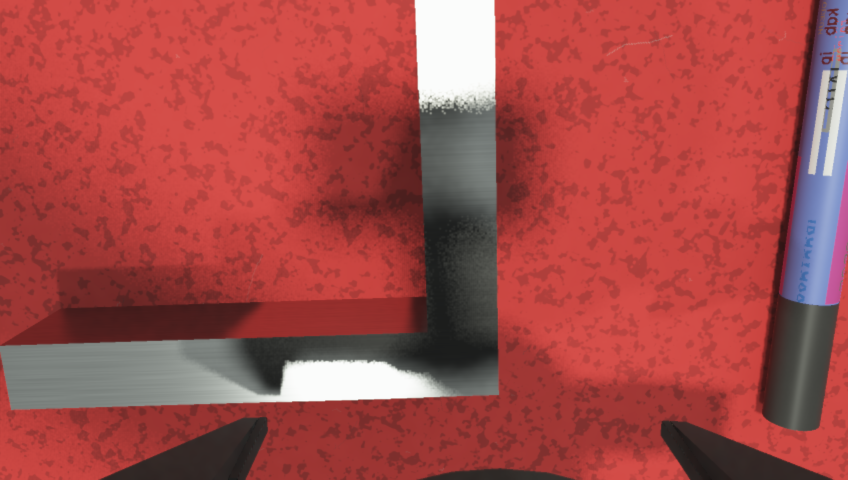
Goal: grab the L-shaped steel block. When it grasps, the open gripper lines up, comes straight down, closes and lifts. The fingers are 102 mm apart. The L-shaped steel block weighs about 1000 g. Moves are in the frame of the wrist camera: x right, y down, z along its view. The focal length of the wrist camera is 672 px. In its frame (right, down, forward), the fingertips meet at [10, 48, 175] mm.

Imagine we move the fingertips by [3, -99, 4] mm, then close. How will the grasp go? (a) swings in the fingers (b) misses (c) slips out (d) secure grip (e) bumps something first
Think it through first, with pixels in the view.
Open fingertips: [281, 48] and [665, 51]
Their height above the table: 17 mm
Way in: clear.
The fingers overlap it by 14 mm from their tips.
Width at the pads: 18 mm
Once gripped, the pads press on it head-on.
Weight: about 1000 g
Center of mass: [336, 279], 71 mm horizontally from the middle of where it's gripped
That's more twist than the pads can resist.
Answer: a
